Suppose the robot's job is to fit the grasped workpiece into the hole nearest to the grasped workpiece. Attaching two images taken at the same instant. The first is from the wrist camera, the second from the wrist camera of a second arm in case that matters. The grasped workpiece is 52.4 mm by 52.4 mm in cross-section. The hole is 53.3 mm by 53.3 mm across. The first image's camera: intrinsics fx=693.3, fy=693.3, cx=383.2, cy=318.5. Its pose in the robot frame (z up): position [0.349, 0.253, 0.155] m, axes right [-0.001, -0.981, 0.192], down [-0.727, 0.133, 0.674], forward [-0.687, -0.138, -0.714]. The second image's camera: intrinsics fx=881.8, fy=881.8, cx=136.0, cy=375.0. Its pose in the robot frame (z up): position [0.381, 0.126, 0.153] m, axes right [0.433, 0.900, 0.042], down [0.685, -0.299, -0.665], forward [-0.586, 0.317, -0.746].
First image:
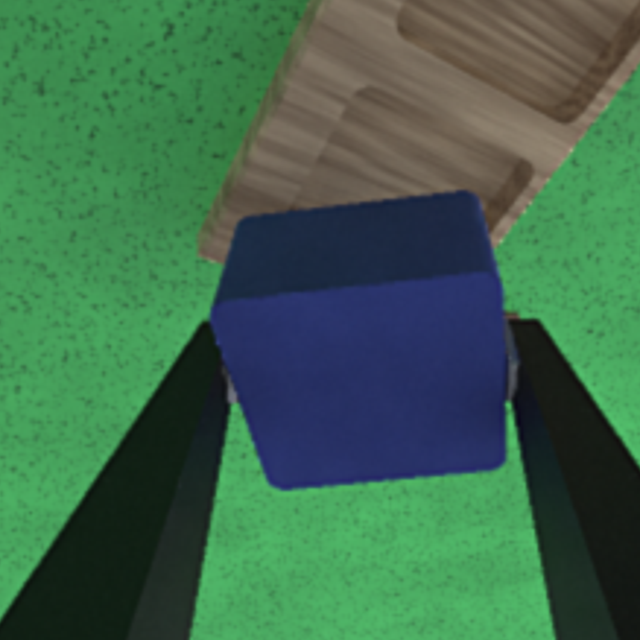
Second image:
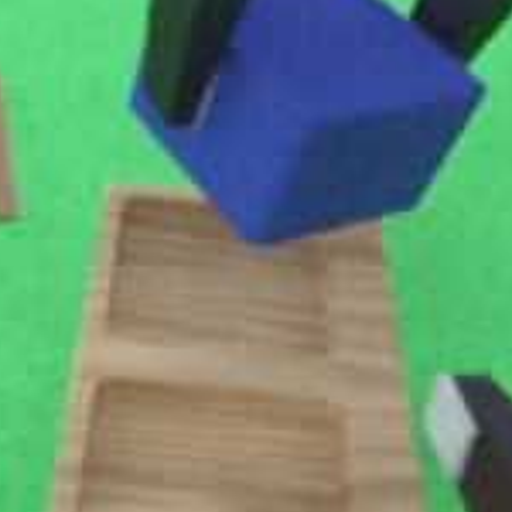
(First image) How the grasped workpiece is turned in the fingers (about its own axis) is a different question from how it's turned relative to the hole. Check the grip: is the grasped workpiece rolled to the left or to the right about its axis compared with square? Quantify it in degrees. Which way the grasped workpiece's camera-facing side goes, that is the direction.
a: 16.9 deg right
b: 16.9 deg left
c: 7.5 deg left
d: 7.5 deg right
c
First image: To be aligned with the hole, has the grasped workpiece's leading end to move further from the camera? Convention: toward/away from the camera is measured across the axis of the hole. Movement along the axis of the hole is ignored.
no
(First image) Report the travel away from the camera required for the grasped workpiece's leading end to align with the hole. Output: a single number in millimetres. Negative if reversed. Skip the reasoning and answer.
-1.7
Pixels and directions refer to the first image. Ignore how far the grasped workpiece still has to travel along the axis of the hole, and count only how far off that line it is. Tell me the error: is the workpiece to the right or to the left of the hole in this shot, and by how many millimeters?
To the left, 13.3 millimeters
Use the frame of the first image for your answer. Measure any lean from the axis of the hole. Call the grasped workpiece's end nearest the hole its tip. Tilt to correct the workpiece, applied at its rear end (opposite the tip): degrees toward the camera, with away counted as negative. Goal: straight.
-8.1°
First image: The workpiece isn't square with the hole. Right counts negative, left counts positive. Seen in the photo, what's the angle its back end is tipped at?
8.3°
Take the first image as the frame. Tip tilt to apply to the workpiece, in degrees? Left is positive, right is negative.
+8.3°
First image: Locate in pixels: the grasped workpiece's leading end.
(371, 302)
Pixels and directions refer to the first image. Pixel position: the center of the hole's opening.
(400, 214)
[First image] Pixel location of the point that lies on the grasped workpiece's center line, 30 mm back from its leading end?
(371, 393)
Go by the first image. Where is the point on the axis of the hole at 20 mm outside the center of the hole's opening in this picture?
(417, 262)
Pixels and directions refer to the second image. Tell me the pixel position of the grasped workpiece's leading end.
(273, 154)
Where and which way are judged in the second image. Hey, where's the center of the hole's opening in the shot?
(223, 269)
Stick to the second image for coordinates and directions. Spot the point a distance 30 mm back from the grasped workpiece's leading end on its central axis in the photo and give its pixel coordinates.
(325, 34)
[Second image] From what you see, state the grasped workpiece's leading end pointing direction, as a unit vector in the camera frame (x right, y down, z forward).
[-0.24, 0.63, 0.73]
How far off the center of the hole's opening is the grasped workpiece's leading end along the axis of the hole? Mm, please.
26.6 mm
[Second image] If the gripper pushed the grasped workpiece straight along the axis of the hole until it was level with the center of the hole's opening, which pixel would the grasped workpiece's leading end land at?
(256, 244)
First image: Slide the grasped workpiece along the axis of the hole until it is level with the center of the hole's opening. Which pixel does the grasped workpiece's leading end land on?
(352, 235)
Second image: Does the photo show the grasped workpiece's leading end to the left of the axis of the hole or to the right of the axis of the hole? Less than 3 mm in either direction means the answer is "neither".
right
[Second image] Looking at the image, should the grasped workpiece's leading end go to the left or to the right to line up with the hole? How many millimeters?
left, 7.1 mm
